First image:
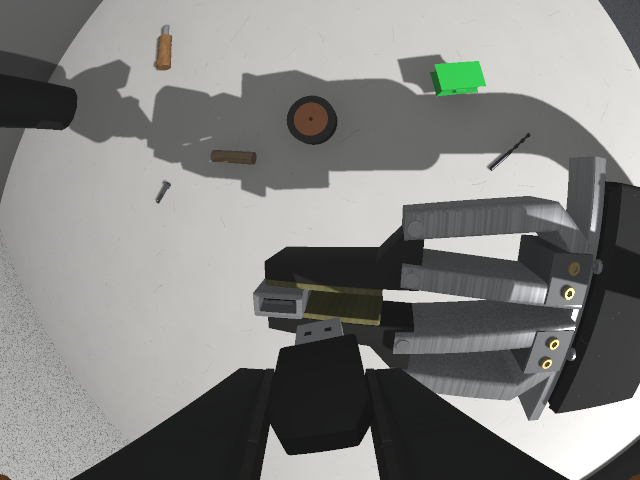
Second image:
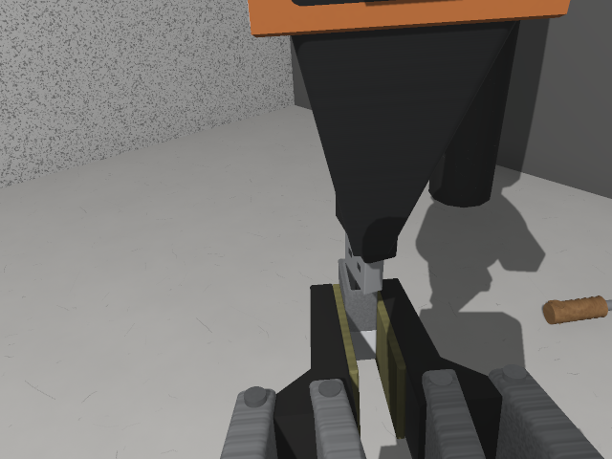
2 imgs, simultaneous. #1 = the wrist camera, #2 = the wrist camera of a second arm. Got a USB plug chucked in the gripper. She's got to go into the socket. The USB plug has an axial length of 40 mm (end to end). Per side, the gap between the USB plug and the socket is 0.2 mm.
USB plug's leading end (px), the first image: (320, 327)
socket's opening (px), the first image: (277, 305)
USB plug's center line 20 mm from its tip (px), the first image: (320, 372)
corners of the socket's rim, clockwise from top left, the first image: (258, 297), (296, 300), (296, 313), (259, 311)
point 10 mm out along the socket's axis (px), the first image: (269, 320)
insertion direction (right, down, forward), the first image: [0.10, -0.22, 0.97]
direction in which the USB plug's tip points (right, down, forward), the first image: [0.00, -0.21, 0.98]
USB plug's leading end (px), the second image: (363, 275)
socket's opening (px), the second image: (356, 275)
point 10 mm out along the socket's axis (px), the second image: (356, 244)
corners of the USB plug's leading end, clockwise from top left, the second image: (344, 261), (362, 257), (382, 290), (364, 295)
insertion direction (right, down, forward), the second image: [0.06, 0.84, 0.54]
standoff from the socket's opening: 11.2 mm
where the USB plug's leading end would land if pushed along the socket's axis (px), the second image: (363, 312)
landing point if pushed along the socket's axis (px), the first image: (323, 310)
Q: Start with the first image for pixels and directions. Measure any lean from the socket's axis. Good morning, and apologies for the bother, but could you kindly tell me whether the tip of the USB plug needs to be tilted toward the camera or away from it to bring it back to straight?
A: Toward
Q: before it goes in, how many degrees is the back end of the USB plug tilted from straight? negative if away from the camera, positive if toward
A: +2°
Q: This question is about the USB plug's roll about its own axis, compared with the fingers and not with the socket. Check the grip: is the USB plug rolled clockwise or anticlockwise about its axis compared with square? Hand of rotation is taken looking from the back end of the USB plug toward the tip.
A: anticlockwise
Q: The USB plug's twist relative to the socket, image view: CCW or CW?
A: CCW
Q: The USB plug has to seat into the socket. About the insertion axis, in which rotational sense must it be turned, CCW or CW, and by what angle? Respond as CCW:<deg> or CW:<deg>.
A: CW:14
